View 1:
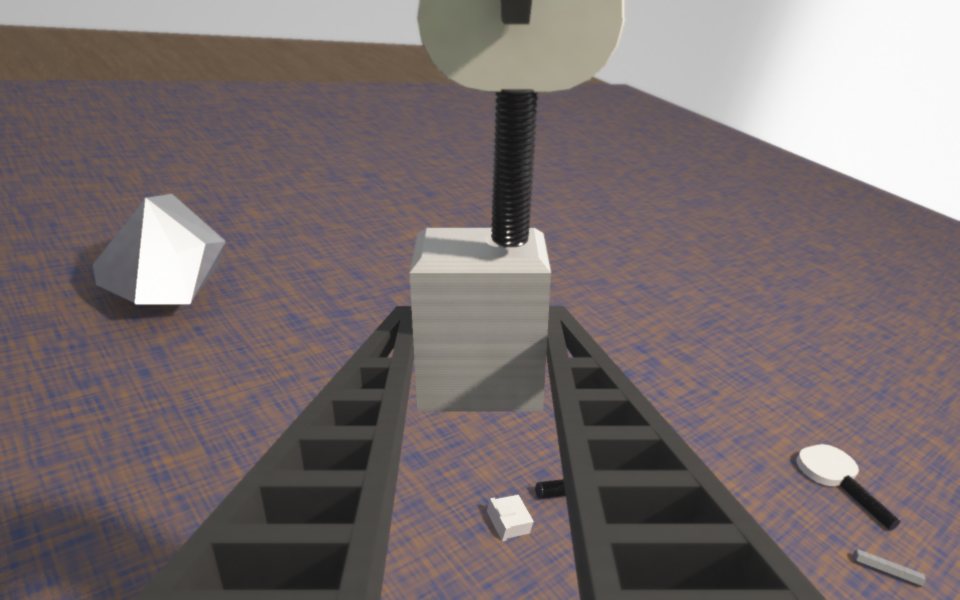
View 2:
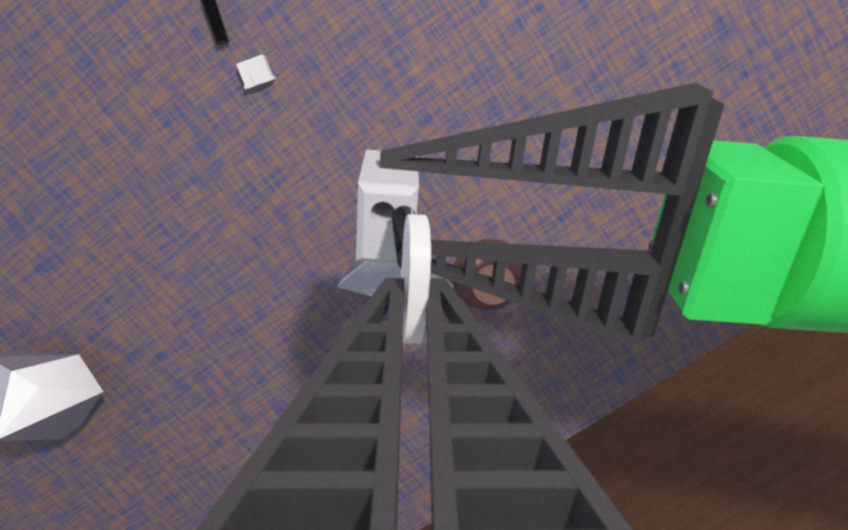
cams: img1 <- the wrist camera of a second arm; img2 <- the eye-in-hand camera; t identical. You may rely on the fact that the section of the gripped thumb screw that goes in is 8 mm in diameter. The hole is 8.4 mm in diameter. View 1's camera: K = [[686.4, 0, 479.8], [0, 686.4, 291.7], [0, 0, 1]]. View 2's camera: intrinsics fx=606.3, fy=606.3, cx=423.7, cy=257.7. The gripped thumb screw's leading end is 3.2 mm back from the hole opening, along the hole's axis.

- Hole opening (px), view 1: [504, 239]
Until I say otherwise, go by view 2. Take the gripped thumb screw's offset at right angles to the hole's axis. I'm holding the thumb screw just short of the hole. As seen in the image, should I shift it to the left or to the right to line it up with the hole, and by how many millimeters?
To the left, 7 mm
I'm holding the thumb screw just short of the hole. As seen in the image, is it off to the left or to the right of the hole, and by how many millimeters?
To the right, 7 mm
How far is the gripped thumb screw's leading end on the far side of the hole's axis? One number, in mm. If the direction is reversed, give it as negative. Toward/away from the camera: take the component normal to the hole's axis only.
-1
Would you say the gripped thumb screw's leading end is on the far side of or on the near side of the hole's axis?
Near side
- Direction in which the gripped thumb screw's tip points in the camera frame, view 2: [-0.09, -0.45, 0.89]
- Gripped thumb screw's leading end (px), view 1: [509, 238]
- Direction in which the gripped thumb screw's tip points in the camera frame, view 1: [-0.02, 0.83, 0.55]
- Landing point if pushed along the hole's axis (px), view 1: [509, 253]
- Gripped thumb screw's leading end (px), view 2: [403, 216]
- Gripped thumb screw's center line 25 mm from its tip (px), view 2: [409, 249]
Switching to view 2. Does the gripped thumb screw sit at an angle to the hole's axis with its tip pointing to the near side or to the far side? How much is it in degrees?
1 deg to the far side
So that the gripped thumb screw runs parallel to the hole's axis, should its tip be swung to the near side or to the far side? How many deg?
1 deg to the near side
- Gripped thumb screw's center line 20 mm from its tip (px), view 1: [514, 146]
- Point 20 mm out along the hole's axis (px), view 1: [505, 149]
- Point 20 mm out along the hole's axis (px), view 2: [379, 239]
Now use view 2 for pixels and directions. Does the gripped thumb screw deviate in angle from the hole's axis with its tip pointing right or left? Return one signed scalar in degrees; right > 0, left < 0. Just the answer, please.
-5
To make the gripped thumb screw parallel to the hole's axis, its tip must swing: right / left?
Right
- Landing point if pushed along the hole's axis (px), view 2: [403, 212]
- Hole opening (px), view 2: [383, 213]
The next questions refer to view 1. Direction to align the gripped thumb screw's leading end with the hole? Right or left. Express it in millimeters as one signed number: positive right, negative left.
-1
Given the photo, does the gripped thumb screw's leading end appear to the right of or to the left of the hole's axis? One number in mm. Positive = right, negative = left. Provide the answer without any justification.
+1
